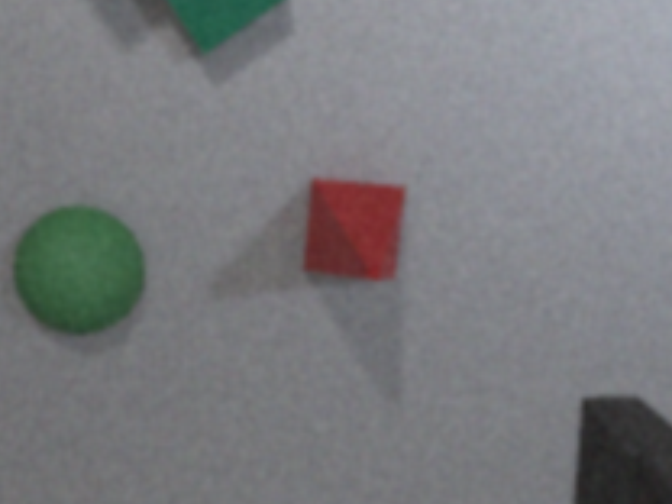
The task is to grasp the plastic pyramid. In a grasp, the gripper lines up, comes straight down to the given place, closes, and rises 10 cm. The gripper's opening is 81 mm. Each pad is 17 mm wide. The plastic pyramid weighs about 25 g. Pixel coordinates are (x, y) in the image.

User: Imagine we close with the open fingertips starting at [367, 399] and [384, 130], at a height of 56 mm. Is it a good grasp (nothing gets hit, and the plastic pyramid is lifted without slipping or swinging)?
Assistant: Yes
